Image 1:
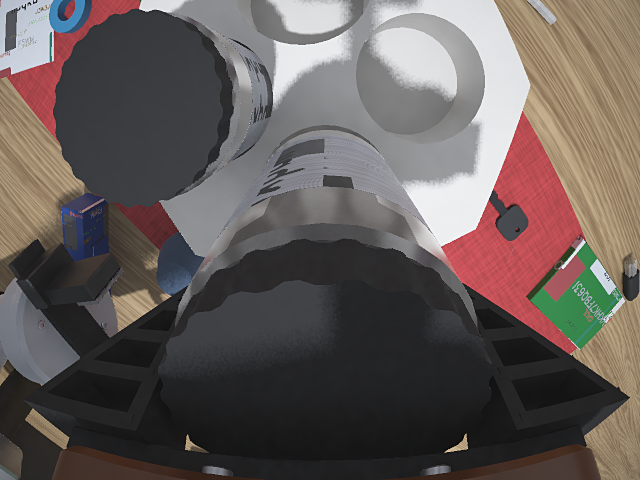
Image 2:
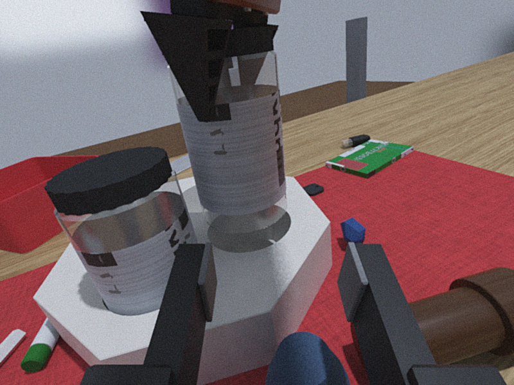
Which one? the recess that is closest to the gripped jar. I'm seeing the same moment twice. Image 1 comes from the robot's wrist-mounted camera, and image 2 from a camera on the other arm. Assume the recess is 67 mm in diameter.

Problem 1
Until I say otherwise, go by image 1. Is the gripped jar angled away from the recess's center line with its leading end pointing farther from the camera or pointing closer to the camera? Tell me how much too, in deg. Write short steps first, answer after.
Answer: If it were straight, the gripped jar would be seen about 16° from end-on
It's seen about 19° from end-on
Its tail end leans 19 - 16 = 3° farther from the camera, so its leading end points closer to the camera
Answer: closer, 3 degrees

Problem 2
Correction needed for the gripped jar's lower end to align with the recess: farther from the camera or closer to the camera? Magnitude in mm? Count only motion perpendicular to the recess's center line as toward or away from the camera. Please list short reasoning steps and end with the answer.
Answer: Image 1: leading end at (326, 197), recess at (325, 190)
Image 2: leading end at (245, 208), recess at (249, 224)
Let g be the gap along the axis, d the offset away from image 1's camera, and s the offset to the right in image 1
s ≈ 0.5 mm
In image 1 it looks 3.3 mm out along the axis: 0.26 g + 0.97 d = 3.3
In image 2 it looks 12.3 mm out along the axis: 0.83 g - 0.23 d + 0.51 s = 12.3
Solving: g = 14.4 mm, d = -0.5 mm
Answer: farther, 0.5 mm

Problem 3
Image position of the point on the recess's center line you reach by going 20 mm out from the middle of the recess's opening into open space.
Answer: (325, 202)

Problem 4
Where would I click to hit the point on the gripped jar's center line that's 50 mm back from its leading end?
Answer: (326, 245)

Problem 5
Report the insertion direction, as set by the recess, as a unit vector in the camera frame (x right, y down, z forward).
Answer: [0.01, -0.39, 0.92]

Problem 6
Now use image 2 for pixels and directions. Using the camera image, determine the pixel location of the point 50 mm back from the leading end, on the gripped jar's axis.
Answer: (236, 147)

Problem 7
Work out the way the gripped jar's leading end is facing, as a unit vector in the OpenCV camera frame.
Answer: [0.11, 0.88, 0.46]

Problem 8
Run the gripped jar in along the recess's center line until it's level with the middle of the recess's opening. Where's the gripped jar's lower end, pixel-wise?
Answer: (248, 224)

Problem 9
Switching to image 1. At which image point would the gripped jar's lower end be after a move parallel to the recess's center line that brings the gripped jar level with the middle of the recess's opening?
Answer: (326, 189)
